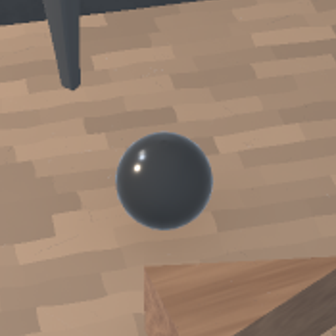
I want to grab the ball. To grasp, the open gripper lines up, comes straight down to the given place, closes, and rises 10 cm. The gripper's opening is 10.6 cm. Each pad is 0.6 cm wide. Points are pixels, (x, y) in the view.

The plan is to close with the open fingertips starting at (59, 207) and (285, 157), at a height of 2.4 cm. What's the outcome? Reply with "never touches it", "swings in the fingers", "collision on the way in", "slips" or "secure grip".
secure grip
